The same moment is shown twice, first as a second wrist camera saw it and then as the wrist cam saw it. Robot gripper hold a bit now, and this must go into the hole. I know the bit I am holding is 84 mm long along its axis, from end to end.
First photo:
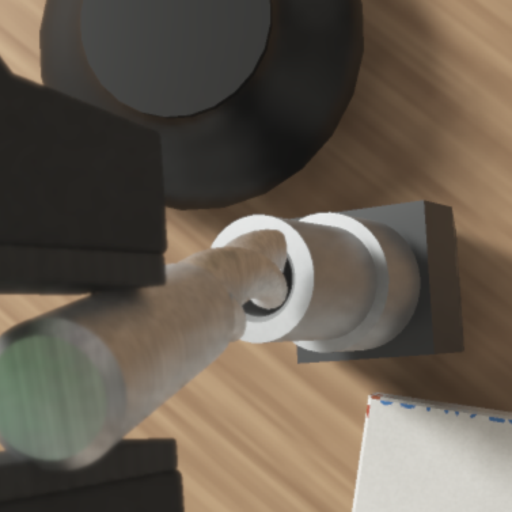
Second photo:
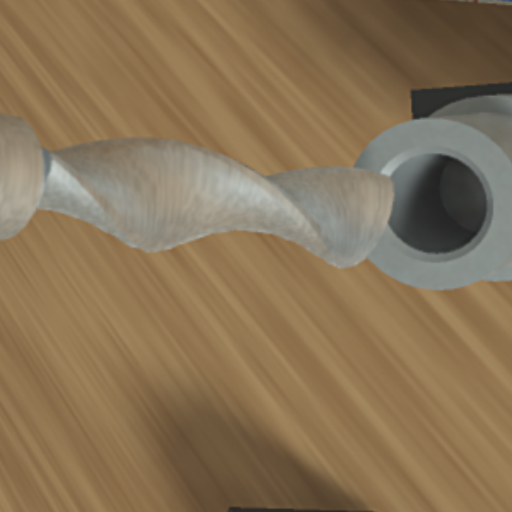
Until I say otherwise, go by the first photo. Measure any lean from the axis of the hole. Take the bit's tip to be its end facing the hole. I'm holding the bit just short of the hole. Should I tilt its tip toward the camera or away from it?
Toward the camera.
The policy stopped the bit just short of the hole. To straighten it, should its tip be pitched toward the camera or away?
Its tip should be pitched toward the camera.
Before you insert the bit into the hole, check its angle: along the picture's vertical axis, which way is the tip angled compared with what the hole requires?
Up
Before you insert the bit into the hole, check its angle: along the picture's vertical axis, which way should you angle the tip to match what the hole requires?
Down
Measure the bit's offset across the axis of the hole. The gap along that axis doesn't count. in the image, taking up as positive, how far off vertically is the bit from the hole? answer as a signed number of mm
+2 mm
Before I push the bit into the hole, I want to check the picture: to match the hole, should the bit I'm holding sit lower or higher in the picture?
lower
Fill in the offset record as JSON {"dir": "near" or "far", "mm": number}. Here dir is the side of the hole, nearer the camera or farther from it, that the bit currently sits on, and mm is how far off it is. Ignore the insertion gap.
{"dir": "near", "mm": 5}
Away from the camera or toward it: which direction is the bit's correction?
Away from the camera.
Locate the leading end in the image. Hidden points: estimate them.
(266, 266)
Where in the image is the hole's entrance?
(256, 279)
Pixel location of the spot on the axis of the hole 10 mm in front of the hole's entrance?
(220, 277)
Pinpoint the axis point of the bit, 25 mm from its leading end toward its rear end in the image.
(228, 289)
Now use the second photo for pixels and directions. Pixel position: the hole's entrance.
(431, 204)
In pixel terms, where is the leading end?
(367, 220)
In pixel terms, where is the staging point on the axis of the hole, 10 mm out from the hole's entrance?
(399, 212)
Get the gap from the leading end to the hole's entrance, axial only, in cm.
0.6
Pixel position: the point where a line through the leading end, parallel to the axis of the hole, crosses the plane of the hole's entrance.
(385, 215)
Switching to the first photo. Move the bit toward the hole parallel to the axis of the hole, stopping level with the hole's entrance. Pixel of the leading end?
(286, 267)
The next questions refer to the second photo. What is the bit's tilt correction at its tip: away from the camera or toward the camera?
The tip needs 15° away from the camera.
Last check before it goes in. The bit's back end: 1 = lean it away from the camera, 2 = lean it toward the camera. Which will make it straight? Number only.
2
